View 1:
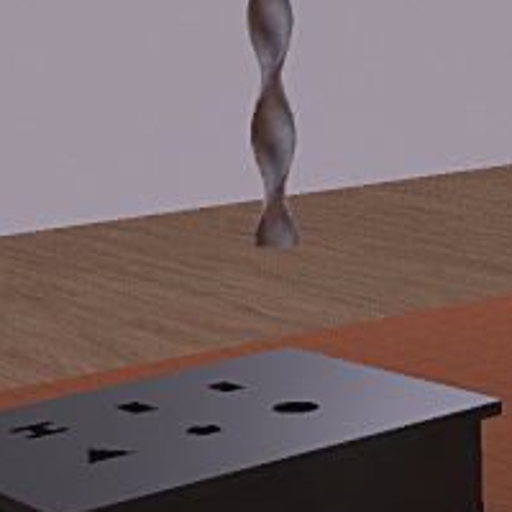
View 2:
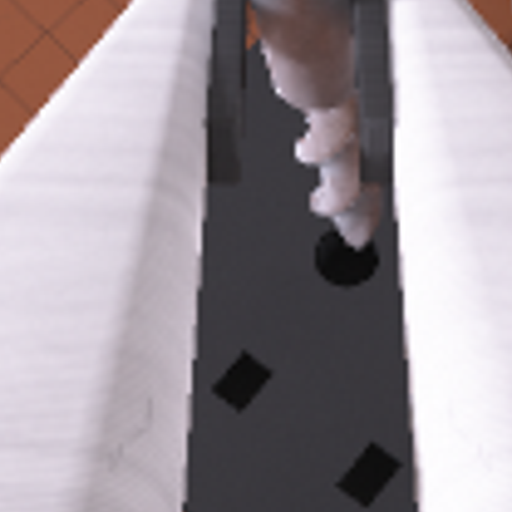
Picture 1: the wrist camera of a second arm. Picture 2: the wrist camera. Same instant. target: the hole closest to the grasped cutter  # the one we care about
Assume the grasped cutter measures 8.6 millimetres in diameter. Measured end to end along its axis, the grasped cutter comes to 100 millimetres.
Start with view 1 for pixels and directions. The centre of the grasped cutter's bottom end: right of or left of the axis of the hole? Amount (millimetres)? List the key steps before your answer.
Bottom at (276, 246), hole at (295, 407)
Gap along the axis ≈ 31.3 mm
Pushed straight in, it lands at (284, 406)
Its miss has a component of 11.1 px left
Scale that way ≈ 5.22 px/mm
Offset = 11.1 / 5.22 = 2.1 mm
Answer: left, 2.1 mm

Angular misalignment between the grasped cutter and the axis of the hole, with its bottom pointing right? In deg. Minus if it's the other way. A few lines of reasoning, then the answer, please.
Bottom at (276, 246)
30 mm back along its center line: (271, 85)
If it were straight, that would be at (268, 86)
The difference has a component of 3.0 px right
At about 5.39 px/mm, that's 3.0 / 5.39 = 0.6 mm
Its top leans asin(0.6 / 30) = 1° that way, so its bottom points left
Answer: -1

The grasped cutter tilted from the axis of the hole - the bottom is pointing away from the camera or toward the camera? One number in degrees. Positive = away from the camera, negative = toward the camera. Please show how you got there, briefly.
If it were straight, the grasped cutter would be seen about 80° from end-on
It's seen about 85° from end-on
Its top leans 85 - 80 = 5° away from the camera, so its bottom points toward the camera
Answer: -5
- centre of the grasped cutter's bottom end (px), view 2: (349, 216)
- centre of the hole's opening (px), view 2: (346, 256)
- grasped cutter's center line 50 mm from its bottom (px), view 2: (321, 88)
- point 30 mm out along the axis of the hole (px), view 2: (353, 201)
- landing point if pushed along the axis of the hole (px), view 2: (343, 272)

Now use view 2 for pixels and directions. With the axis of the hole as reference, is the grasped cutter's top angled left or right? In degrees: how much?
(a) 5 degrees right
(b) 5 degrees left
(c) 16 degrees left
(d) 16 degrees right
b

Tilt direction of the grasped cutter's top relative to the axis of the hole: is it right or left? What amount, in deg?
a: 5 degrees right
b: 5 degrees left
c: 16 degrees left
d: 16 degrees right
b
